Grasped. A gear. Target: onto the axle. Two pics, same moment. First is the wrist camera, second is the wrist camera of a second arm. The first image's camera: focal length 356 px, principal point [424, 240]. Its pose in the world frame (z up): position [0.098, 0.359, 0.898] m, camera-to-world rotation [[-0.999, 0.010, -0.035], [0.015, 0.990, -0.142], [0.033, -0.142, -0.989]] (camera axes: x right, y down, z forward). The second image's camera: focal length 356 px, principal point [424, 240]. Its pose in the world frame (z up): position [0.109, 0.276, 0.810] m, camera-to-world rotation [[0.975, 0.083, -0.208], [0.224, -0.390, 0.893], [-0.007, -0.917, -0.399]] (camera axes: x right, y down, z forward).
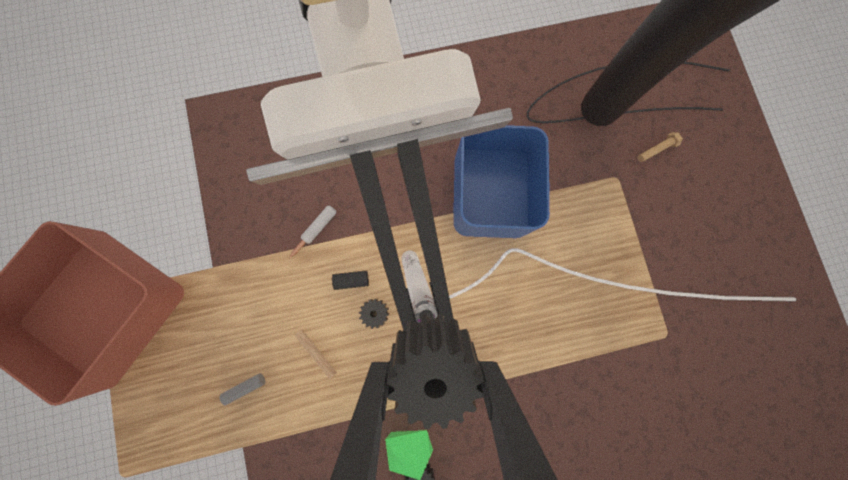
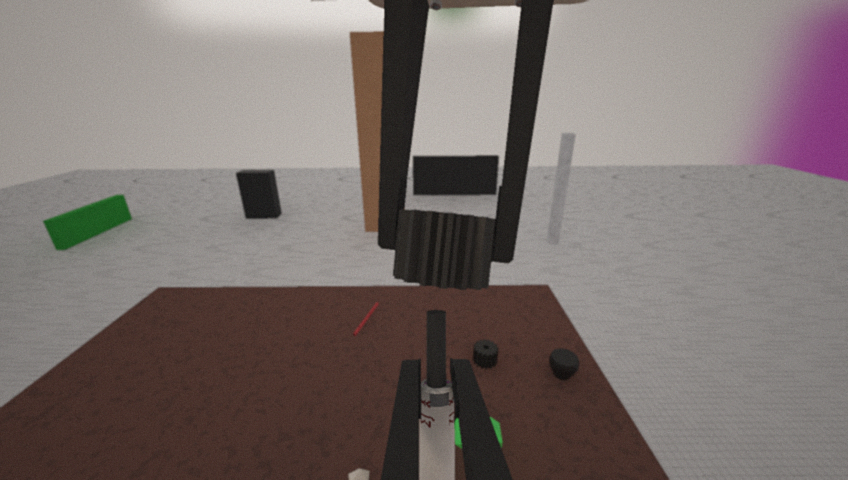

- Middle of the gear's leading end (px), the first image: [432, 351]
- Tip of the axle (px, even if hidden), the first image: [433, 341]
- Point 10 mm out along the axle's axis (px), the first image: [437, 353]
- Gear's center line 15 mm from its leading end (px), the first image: [434, 373]
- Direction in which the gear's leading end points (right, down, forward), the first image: [-0.01, -0.25, 0.97]
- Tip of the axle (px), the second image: [436, 311]
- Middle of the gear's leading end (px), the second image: [440, 280]
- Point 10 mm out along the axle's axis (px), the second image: [435, 284]
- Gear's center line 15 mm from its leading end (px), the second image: [445, 238]
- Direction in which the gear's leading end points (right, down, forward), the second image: [-0.10, 0.99, 0.03]
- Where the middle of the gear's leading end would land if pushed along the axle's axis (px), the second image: [440, 313]
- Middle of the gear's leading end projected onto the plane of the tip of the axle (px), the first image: [429, 337]

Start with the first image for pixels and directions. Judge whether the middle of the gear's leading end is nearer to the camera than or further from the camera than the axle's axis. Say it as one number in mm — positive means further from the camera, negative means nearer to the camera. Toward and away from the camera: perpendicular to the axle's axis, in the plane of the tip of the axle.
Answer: -2.5
